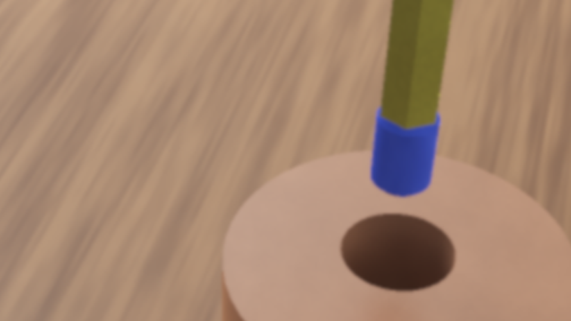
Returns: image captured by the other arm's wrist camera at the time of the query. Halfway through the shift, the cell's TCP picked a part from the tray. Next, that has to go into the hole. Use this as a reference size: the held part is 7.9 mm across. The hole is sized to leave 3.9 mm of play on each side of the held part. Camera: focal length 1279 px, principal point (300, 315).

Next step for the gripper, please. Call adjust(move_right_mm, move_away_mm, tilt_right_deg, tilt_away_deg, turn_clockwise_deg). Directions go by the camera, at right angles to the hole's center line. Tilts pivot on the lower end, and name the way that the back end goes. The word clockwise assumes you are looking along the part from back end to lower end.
adjust(1.0, -0.4, 0, 0, 0)
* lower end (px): (400, 182)
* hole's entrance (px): (398, 251)
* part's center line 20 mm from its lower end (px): (417, 50)
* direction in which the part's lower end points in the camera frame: [-0.05, 0.70, 0.71]
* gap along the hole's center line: 11.5 mm
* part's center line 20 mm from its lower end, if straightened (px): (417, 50)
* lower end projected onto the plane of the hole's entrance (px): (391, 248)
